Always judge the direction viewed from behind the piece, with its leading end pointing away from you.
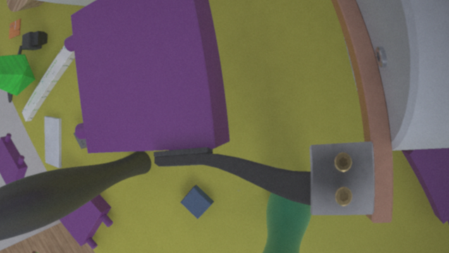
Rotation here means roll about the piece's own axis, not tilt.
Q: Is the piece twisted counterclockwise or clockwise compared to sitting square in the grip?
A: Counterclockwise
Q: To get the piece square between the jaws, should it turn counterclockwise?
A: No
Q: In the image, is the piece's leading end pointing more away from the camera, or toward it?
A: Away
